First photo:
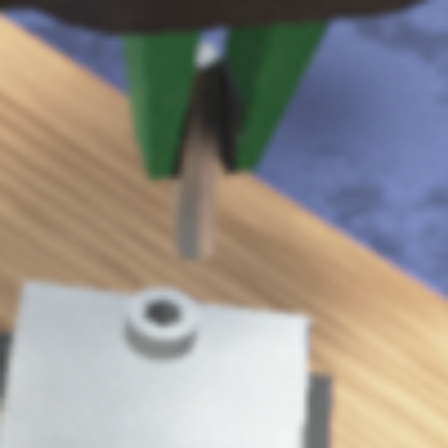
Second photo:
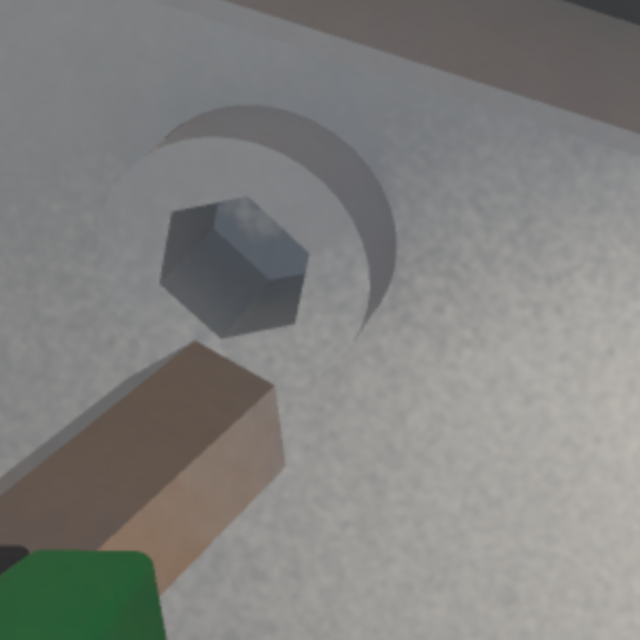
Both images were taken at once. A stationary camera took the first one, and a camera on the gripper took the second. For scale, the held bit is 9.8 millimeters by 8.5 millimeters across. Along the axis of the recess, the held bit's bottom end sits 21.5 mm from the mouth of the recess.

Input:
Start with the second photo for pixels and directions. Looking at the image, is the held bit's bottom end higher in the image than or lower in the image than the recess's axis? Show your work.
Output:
Tip at (211, 418), recess at (234, 268)
Gap along the axis ≈ 21.5 mm
Pushed straight in, it lands at (310, 290)
Its miss has a component of 22.7 px down in the image
Scale that way ≈ 14.64 px/mm
Offset = 22.7 / 14.64 = 1.6 mm
Answer: Lower

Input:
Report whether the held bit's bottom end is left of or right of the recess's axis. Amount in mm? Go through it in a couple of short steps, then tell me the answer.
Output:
Tip at (211, 418), recess at (234, 268)
Gap along the axis ≈ 21.5 mm
Pushed straight in, it lands at (310, 290)
Its miss has a component of 72.9 px right
Scale that way ≈ 15.26 px/mm
Offset = 72.9 / 15.26 = 4.8 mm
Answer: Right, 4.8 mm

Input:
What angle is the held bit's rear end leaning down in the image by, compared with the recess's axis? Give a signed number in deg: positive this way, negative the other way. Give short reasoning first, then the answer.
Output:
Tip at (211, 418)
10 mm back along its center line: (133, 488)
If it were straight, that would be at (153, 493)
The difference has a component of 5.2 px up in the image
At about 17.61 px/mm, that's 5.2 / 17.61 = 0.3 mm
Its rear end leans asin(0.3 / 10) = 2° that way, so its tip points down in the image
Answer: -2

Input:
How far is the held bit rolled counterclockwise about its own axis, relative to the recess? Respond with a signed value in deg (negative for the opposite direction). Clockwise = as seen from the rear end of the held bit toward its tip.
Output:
18

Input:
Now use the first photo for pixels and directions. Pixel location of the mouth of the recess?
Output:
(163, 313)

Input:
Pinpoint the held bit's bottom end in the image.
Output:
(194, 250)

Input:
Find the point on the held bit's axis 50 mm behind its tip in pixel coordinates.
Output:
(197, 84)

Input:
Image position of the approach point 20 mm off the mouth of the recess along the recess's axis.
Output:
(172, 252)

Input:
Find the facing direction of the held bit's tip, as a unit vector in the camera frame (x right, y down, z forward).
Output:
[0.06, 0.68, 0.73]

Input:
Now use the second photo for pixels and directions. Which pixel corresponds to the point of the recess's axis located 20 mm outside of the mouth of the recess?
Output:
(130, 383)

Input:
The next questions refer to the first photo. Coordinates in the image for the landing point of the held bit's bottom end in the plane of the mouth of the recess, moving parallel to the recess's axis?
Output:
(184, 315)

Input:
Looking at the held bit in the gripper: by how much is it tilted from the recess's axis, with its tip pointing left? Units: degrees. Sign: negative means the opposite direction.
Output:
-6

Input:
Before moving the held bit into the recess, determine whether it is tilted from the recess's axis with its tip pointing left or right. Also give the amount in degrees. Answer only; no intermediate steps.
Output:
Right, 6 degrees
